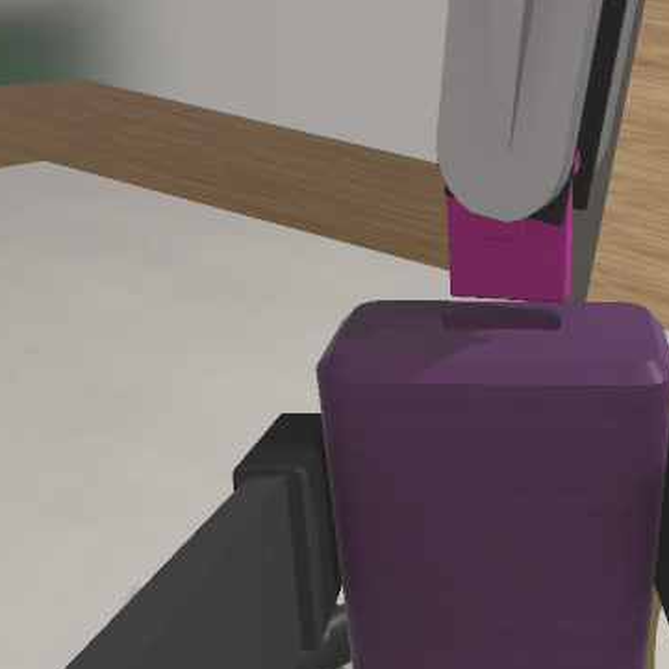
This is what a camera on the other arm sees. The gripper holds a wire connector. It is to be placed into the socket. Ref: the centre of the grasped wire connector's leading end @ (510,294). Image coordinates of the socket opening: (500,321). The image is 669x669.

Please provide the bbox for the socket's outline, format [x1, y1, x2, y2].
[437, 314, 561, 329]

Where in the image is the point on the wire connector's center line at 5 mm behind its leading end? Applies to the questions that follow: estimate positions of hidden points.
(510,257)

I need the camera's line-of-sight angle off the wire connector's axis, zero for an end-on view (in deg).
72 degrees

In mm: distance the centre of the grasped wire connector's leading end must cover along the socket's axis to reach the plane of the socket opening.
2.3 mm

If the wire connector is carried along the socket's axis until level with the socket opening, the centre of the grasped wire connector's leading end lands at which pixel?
(510,311)

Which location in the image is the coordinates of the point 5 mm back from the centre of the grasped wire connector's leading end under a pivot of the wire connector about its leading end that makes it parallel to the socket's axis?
(510,257)

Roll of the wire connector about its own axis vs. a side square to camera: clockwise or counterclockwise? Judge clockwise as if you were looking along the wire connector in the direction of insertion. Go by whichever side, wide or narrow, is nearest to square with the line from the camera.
Clockwise

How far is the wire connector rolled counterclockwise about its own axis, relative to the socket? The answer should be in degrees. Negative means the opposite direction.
-9

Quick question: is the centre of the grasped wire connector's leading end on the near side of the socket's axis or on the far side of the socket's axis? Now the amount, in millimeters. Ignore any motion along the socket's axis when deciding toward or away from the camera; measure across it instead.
Far side, 4.4 mm

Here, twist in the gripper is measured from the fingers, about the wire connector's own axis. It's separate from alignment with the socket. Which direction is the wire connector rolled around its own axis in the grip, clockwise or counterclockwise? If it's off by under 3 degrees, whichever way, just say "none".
Counterclockwise
